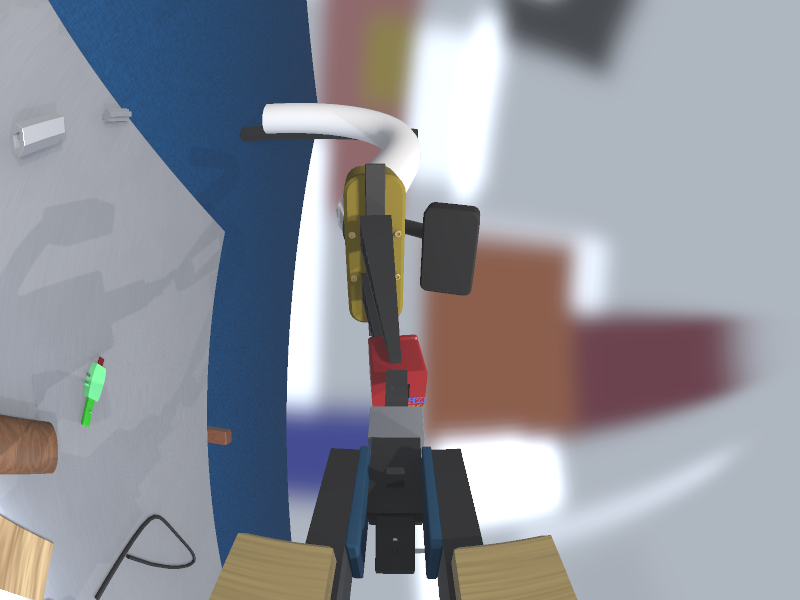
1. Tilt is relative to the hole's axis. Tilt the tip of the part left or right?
Left

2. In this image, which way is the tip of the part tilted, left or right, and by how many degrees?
Right, 7 degrees

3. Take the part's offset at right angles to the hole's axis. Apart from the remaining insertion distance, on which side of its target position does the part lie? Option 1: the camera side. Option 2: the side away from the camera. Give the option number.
1
